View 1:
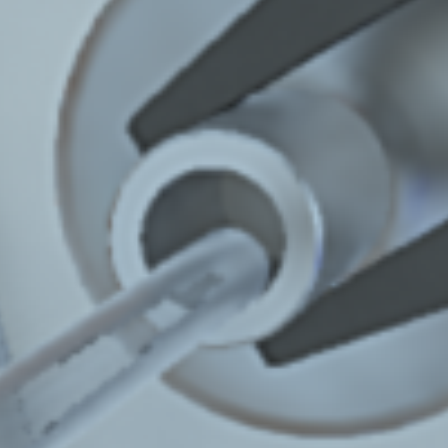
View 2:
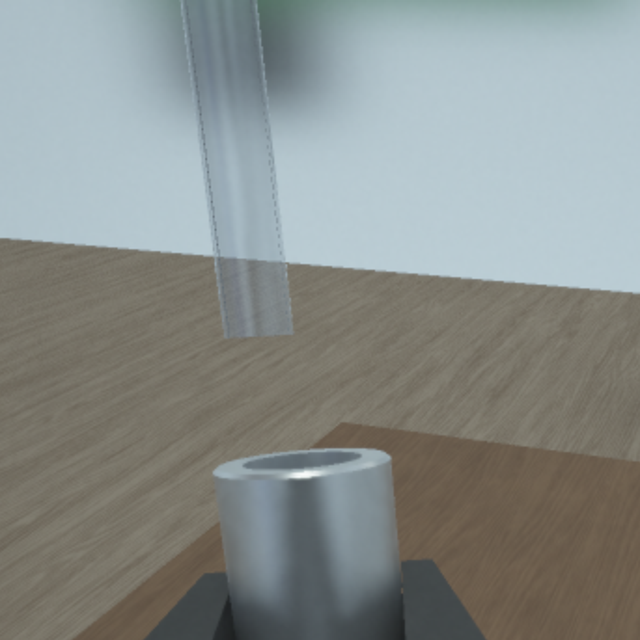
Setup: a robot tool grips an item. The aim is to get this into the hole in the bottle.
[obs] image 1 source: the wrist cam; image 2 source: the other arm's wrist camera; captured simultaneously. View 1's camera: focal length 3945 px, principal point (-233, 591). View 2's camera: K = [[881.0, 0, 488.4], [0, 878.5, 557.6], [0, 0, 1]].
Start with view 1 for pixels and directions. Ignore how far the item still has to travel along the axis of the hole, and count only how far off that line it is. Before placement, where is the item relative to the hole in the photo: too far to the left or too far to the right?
It's too far to the right.
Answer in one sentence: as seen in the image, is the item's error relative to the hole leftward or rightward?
Its error is rightward.
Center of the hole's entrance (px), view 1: (212, 241)
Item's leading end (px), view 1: (228, 269)
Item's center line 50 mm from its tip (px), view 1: (59, 389)
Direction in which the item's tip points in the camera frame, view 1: [0.31, -0.22, 0.92]
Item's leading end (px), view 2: (259, 336)
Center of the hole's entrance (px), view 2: (303, 460)
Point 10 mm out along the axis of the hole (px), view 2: (290, 352)
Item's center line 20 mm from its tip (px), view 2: (229, 87)
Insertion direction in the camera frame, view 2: [0.06, 0.97, 0.25]
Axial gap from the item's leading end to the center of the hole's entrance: 11.6 mm
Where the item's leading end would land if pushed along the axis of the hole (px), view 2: (275, 466)
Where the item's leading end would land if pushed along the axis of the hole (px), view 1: (260, 247)
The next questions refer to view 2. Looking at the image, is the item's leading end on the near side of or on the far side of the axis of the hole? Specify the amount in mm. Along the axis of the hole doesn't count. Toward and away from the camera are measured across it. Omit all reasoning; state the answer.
Near side, 2.6 mm
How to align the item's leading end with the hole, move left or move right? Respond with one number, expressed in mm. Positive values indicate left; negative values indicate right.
-2.6
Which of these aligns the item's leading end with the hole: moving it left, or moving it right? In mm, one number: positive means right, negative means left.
2.6
